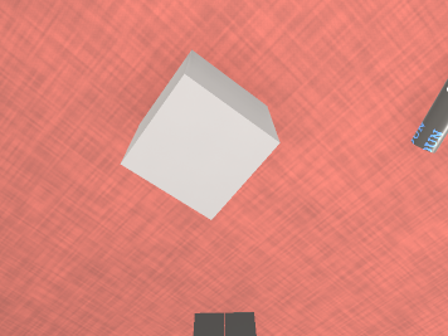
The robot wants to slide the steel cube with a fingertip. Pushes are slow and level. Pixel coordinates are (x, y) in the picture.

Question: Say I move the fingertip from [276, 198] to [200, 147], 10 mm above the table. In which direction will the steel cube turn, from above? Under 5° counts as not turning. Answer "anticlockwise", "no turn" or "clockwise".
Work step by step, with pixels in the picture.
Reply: In the picture, it goes mostly left.
The center of mass is at [201, 132]. Projected to the push's height, it's at [202, 120].
The push's line passes below the center of mass.
Pushing left, below the center of mass, turns it clockwise.
Answer: clockwise
